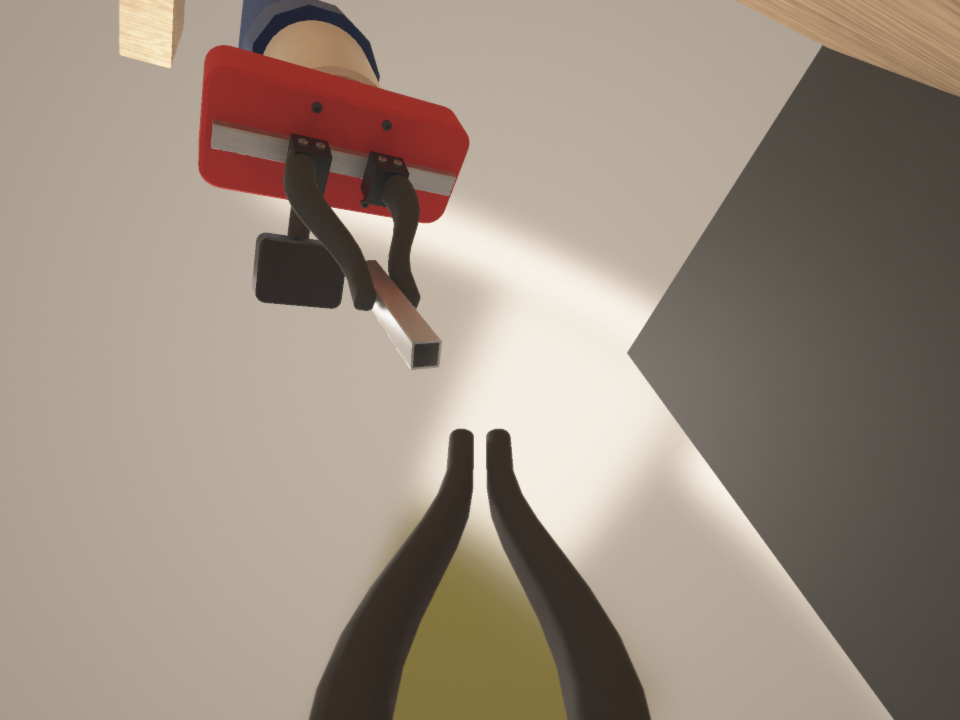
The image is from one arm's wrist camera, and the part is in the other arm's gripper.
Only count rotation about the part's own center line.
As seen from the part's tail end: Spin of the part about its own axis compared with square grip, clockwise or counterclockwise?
clockwise
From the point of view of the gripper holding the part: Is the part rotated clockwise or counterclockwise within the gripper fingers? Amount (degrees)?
clockwise, 8.7 deg
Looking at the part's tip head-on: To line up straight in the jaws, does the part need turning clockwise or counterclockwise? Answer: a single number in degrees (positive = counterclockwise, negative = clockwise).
-8.7
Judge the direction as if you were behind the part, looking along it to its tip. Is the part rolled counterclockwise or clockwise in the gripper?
clockwise
